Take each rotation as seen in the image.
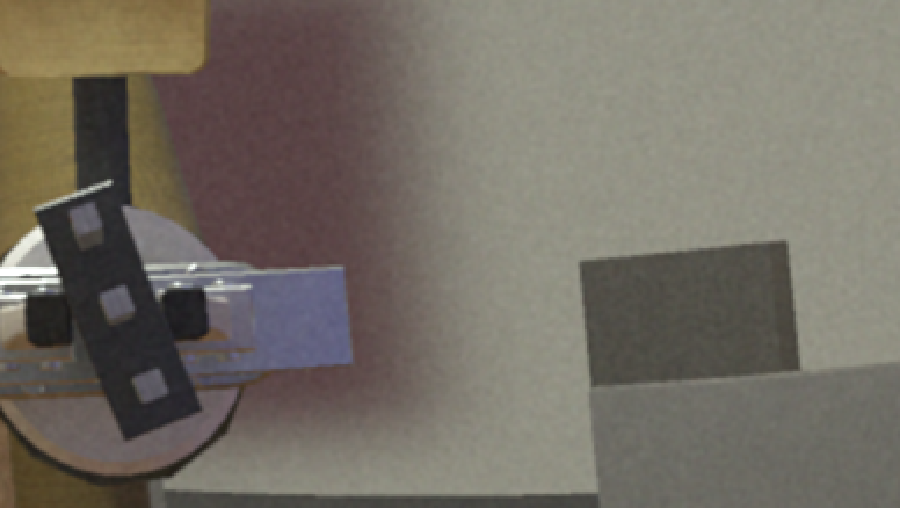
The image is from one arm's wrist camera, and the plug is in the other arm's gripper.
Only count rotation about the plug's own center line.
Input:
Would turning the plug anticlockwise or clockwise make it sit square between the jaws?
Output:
Clockwise
